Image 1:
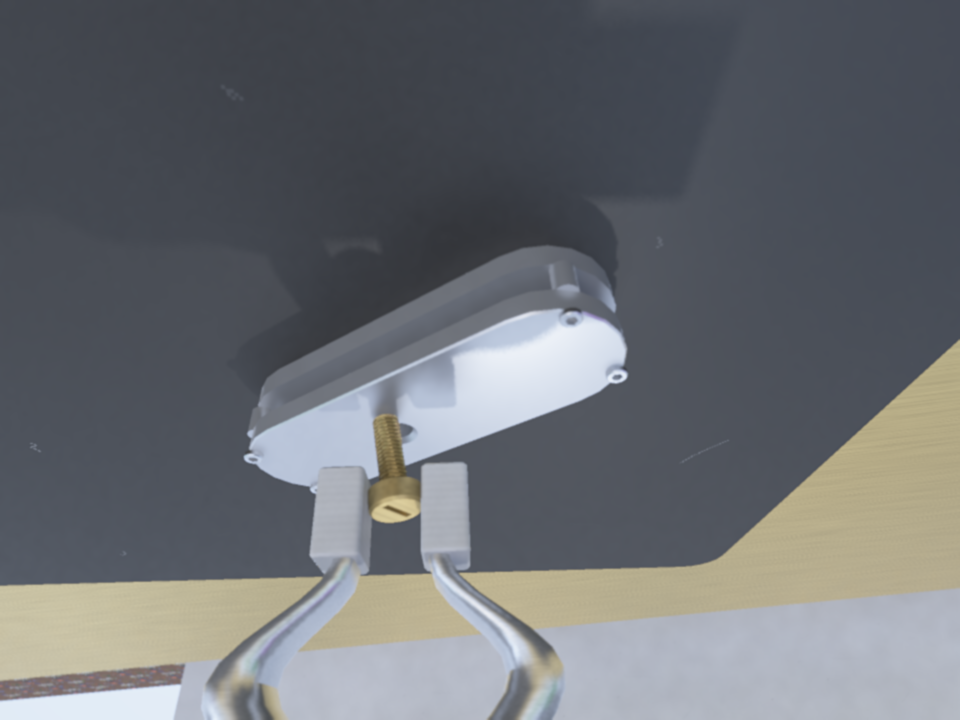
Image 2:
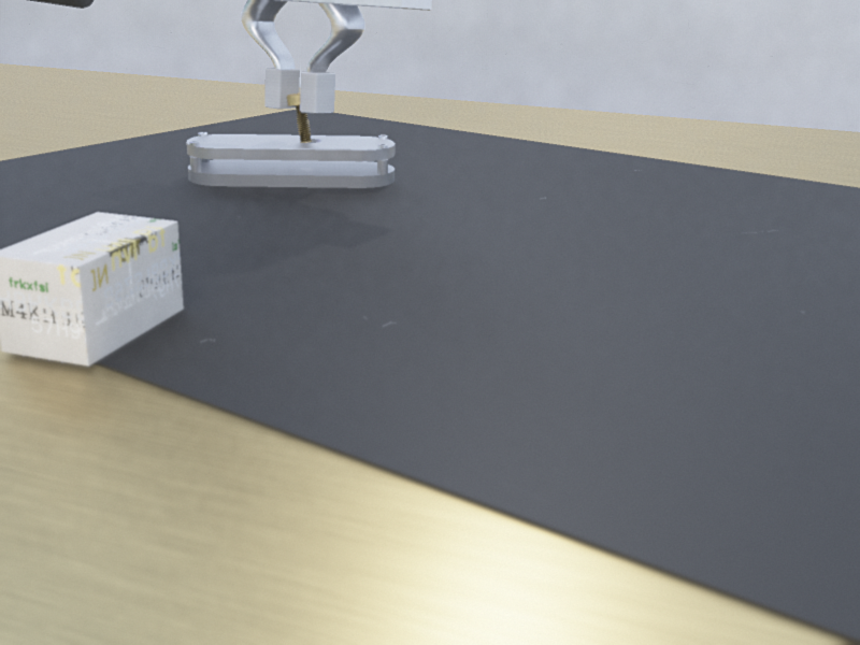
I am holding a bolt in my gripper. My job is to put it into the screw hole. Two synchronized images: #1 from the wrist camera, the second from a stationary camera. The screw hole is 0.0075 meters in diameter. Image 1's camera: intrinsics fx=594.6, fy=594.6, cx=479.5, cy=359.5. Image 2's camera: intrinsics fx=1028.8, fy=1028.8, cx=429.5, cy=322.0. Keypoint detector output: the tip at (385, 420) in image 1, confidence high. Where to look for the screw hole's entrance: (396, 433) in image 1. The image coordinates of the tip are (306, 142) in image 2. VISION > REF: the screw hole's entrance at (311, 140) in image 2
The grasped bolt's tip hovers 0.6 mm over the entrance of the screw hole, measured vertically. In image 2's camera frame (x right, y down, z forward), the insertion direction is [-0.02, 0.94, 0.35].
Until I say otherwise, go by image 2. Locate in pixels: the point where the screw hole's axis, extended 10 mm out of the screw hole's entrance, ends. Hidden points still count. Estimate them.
(311, 119)
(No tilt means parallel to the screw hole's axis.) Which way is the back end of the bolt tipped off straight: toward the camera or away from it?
The back end is tipped away from the camera.
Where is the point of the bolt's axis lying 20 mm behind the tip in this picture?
(299, 97)
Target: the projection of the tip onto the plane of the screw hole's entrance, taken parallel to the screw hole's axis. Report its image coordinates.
(306, 143)
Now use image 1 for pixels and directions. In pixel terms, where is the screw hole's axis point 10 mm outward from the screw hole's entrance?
(395, 472)
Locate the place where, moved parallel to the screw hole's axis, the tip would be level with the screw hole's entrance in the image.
(385, 418)
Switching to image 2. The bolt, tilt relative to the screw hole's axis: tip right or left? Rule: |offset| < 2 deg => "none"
right
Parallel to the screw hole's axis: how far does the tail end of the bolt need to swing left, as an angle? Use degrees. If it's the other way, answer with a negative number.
-7.5
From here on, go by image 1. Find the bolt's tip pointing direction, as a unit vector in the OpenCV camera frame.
[-0.21, -0.77, 0.61]
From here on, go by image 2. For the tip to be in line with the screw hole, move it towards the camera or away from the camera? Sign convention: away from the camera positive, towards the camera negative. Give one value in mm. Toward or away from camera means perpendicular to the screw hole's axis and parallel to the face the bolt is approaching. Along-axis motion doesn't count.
6.5
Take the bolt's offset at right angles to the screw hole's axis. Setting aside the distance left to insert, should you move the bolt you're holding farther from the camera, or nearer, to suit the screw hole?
Farther
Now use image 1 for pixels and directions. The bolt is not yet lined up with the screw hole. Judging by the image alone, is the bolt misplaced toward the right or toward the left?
Toward the left
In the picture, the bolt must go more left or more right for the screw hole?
More right
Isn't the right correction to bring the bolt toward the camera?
No
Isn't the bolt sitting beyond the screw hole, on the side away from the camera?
No
